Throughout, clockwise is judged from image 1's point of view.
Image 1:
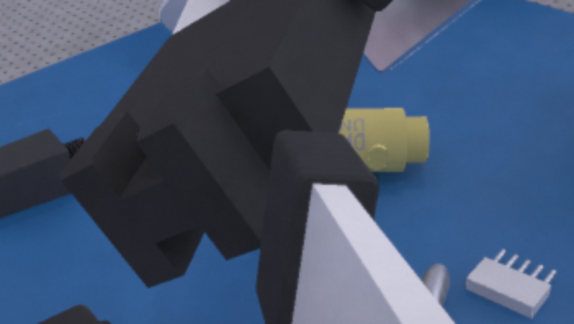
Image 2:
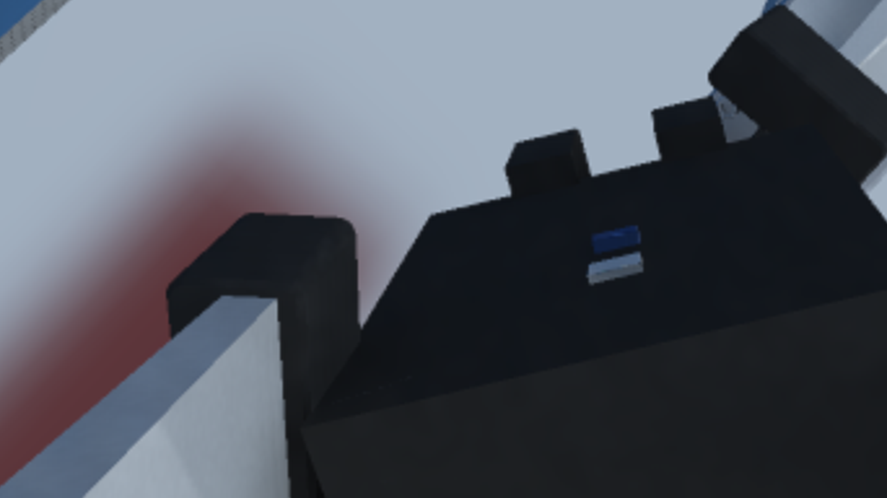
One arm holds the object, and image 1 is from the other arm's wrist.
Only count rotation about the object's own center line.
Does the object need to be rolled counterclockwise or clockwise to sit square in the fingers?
Counterclockwise

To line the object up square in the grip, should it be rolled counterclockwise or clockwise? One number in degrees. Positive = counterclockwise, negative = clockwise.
16
